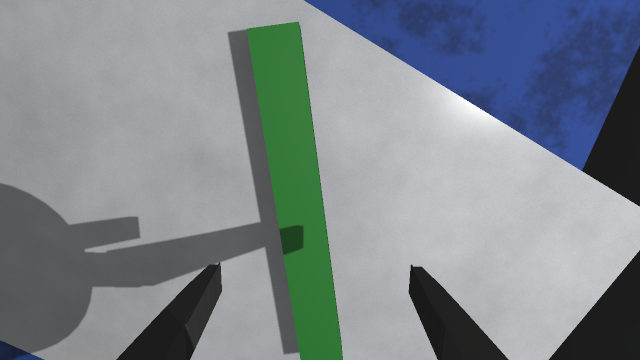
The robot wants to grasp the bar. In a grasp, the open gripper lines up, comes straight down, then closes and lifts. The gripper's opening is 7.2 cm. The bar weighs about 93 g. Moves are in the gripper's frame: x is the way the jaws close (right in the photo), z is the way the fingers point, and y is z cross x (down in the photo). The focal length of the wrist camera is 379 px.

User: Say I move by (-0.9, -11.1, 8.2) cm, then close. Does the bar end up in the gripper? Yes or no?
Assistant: No

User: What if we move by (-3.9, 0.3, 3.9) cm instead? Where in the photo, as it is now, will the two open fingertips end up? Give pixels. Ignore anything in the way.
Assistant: (161, 241) and (309, 242)

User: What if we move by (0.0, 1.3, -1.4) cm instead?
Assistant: (213, 328) and (415, 330)
